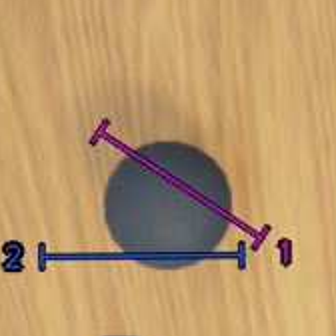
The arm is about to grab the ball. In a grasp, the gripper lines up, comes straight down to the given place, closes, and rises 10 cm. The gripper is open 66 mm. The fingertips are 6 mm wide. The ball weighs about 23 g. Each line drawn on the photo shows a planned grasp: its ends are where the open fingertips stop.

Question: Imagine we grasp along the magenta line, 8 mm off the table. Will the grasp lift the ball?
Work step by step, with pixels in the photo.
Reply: Open fingertips: (99, 132) and (260, 237)
Way in: clear.
The fingers overlap it by 33 mm from their tips.
Width at the pads: 41 mm
Once gripped, the pads press on it head-on.
Weight: about 23 g
Center of mass: (167, 205), 3 mm horizontally from the middle of where it's gripped
The pads can hold that.
Answer: Yes.
